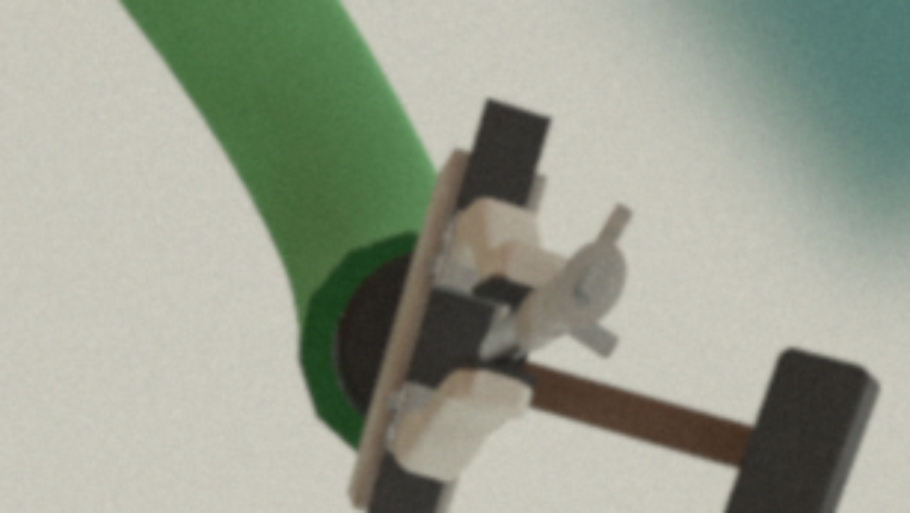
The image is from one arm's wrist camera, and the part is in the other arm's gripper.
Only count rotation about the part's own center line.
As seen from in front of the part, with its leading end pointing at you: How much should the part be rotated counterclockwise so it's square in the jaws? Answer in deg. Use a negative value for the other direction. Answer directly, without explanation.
+16

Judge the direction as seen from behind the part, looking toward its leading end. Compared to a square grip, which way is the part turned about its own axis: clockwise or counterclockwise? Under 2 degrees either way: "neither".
Counterclockwise

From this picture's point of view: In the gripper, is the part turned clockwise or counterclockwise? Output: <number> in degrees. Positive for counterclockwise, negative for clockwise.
-16

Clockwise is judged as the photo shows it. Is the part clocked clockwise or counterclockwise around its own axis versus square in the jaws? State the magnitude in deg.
Clockwise, 16 degrees
